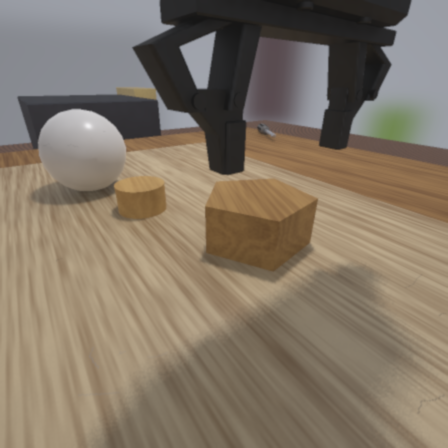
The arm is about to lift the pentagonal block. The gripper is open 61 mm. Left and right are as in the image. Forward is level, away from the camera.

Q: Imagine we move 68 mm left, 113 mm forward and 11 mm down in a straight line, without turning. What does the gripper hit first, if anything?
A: Nothing
